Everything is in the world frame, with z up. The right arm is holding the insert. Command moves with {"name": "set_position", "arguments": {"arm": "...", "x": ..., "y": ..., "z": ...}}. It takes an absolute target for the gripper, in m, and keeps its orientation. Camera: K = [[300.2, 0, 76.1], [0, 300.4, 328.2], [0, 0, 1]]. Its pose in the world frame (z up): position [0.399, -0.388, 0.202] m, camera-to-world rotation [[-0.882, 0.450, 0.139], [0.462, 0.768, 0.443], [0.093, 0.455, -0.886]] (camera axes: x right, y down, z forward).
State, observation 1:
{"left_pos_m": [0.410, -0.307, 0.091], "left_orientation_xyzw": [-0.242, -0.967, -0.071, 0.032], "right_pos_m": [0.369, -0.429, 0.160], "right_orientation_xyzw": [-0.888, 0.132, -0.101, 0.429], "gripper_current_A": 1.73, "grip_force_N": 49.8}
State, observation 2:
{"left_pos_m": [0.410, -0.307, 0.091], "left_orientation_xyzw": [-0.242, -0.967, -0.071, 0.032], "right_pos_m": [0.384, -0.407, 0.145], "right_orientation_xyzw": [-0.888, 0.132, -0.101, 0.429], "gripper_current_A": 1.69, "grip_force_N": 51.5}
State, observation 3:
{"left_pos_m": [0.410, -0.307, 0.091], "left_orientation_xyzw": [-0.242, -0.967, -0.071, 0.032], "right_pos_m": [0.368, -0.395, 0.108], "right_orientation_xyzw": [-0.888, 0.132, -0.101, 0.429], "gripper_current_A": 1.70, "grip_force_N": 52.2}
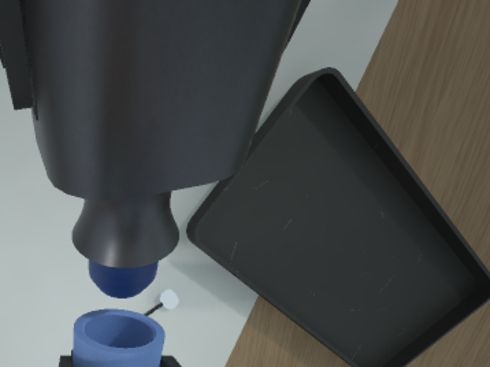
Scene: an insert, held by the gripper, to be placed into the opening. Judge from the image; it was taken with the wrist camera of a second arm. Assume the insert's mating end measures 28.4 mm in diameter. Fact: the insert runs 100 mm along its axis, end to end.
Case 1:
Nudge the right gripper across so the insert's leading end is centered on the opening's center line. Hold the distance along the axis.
{"name": "set_position", "arguments": {"arm": "right", "x": 0.371, "y": -0.396, "z": 0.124}}
